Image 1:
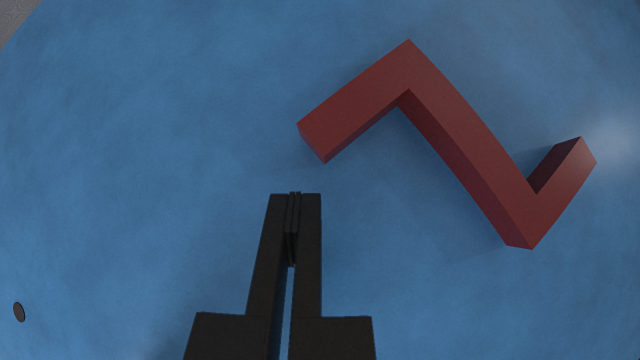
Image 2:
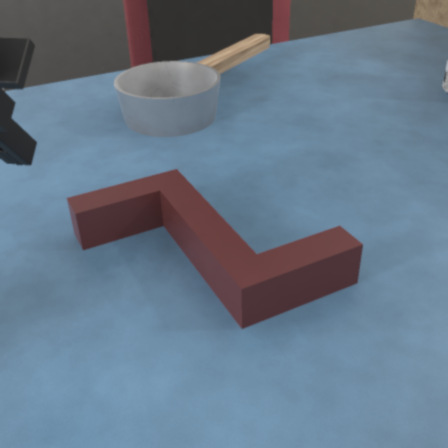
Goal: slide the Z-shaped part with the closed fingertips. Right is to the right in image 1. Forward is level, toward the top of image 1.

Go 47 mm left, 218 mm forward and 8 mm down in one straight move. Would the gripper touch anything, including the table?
No.
